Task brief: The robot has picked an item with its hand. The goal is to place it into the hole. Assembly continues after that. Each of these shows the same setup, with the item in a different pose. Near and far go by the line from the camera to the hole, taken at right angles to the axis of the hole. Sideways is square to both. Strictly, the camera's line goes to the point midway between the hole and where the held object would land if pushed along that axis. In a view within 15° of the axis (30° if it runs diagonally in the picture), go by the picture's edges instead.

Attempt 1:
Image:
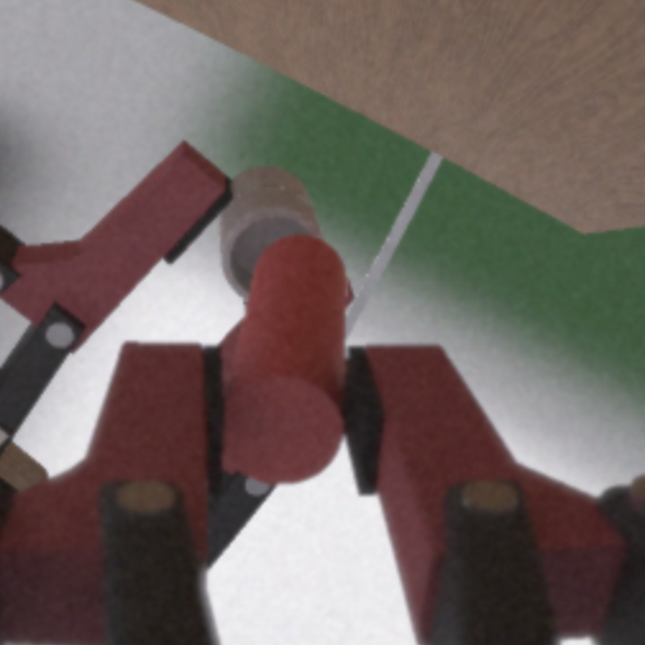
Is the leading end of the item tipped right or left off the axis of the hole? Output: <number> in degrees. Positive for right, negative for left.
8
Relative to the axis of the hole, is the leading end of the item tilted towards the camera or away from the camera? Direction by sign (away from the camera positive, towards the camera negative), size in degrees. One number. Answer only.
2
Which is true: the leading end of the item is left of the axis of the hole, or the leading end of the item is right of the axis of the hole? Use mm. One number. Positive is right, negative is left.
3.1
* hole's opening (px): (274, 259)

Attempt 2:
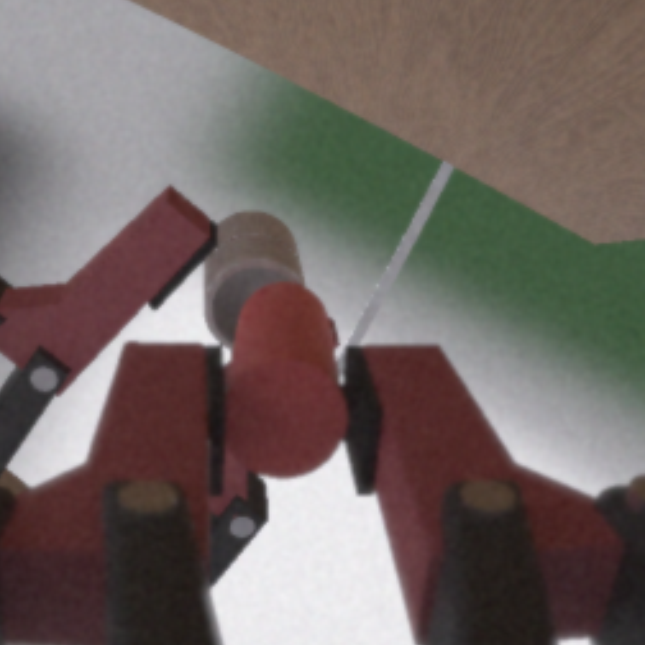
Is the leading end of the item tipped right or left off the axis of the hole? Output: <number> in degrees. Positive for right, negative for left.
2
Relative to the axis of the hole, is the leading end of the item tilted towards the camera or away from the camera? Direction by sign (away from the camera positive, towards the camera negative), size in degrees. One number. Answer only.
12
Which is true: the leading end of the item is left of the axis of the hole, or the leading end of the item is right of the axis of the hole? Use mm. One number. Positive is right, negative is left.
3.7
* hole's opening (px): (256, 309)

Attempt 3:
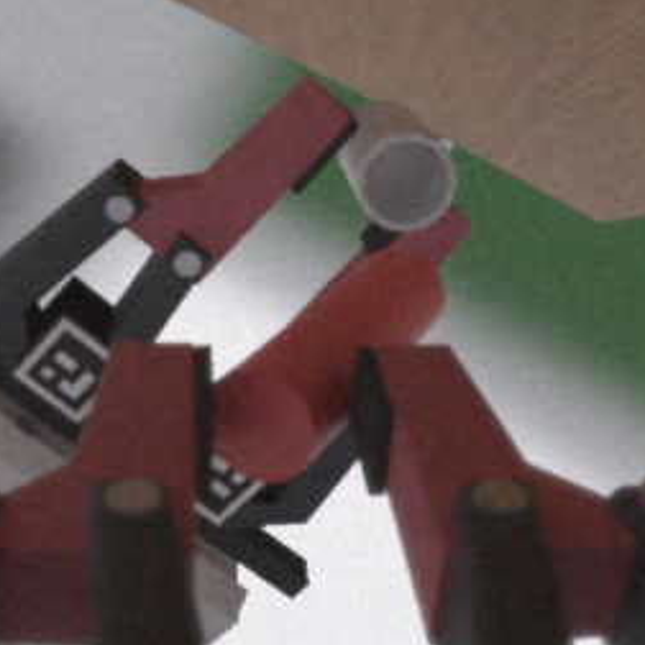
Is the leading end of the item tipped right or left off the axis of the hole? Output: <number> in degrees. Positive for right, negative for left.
25
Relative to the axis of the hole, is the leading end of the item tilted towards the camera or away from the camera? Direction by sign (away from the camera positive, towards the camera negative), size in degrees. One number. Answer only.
17
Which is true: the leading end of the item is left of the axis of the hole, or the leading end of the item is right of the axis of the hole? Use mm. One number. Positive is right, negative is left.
-8.8
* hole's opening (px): (407, 182)

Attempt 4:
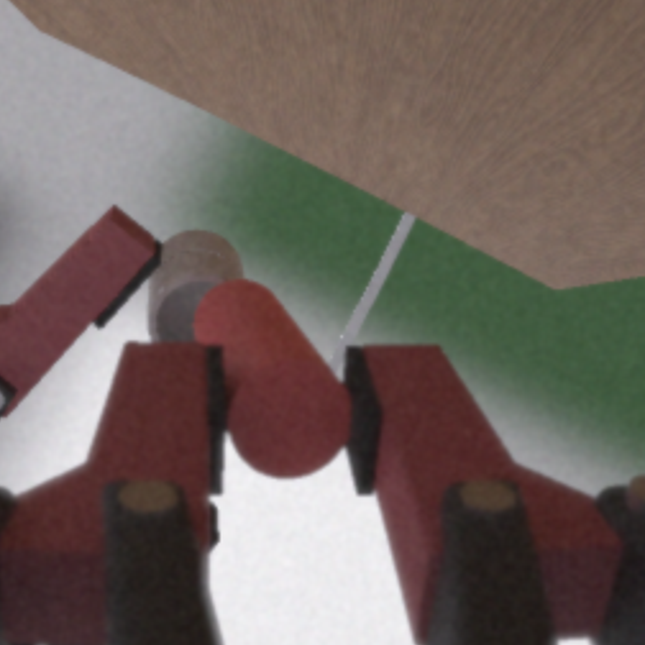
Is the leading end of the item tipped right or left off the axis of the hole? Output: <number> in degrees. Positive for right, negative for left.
-4
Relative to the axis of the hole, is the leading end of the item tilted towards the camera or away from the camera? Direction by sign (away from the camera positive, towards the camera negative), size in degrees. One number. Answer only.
7
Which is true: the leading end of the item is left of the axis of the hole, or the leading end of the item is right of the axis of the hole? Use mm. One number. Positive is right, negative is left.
5.7
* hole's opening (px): (200, 323)

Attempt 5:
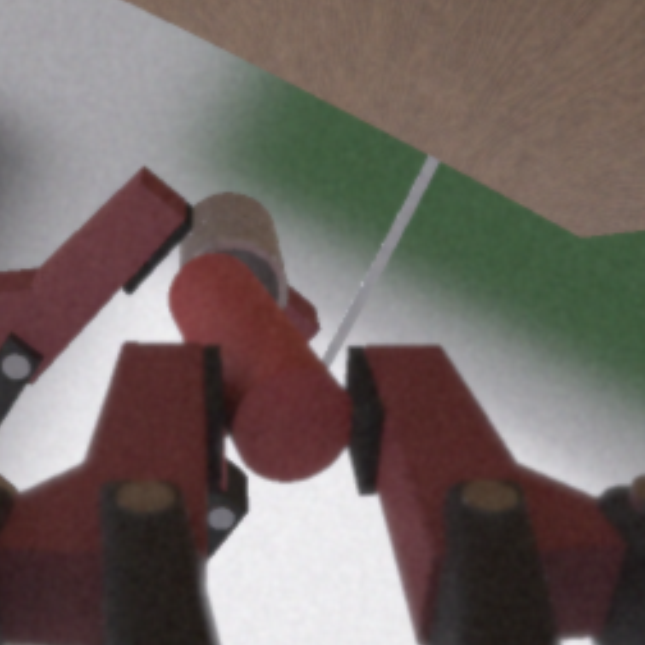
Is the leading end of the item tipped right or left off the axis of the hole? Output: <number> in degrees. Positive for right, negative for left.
-10
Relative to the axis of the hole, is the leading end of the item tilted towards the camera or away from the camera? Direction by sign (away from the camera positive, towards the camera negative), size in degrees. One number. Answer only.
4
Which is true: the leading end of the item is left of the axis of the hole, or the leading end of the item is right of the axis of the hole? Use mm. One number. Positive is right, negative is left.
-3.0
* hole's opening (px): (233, 292)

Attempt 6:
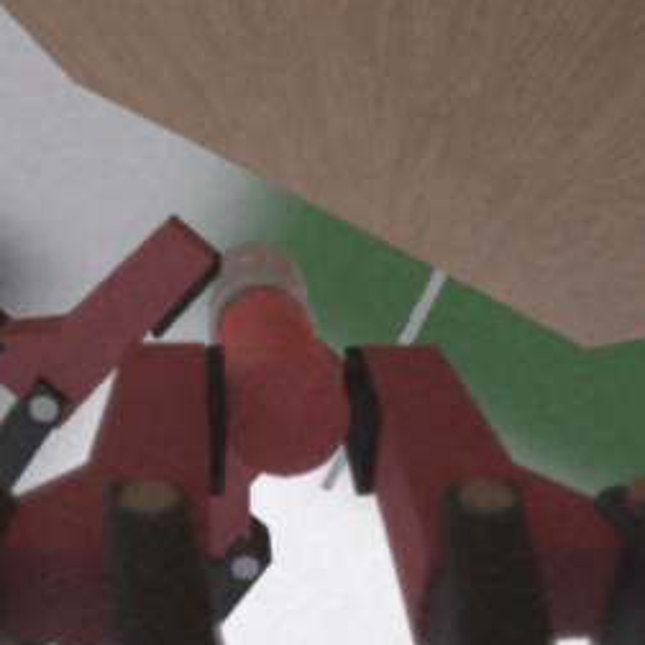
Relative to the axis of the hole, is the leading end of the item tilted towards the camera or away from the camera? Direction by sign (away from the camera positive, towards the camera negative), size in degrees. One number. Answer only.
7
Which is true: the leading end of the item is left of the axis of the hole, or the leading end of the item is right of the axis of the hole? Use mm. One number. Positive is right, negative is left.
0.0
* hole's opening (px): (262, 329)

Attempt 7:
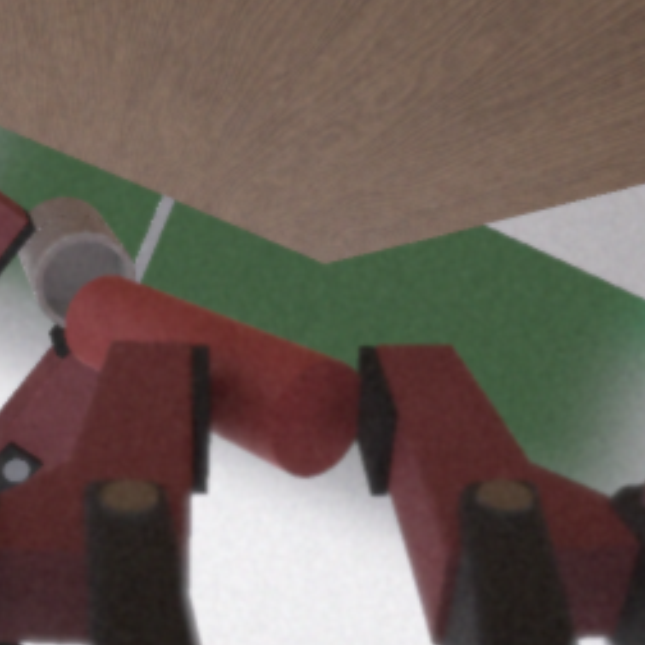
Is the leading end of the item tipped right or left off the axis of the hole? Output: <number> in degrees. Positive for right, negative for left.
-19
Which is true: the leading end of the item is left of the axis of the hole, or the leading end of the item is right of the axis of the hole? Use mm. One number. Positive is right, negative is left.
0.1
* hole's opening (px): (85, 283)

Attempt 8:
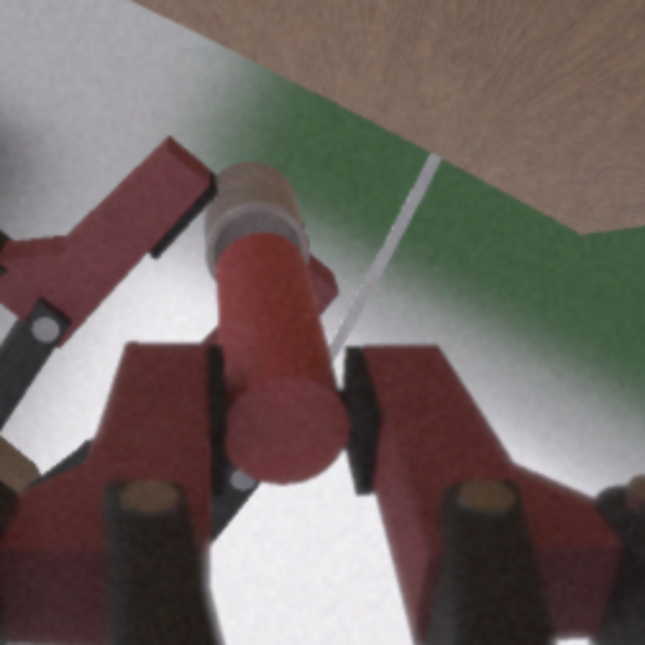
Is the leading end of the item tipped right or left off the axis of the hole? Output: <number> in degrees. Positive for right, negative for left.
0
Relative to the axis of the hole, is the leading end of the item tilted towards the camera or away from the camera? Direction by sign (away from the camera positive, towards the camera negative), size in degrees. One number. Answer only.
0
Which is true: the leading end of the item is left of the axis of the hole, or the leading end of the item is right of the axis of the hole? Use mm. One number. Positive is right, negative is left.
0.0
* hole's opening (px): (257, 253)
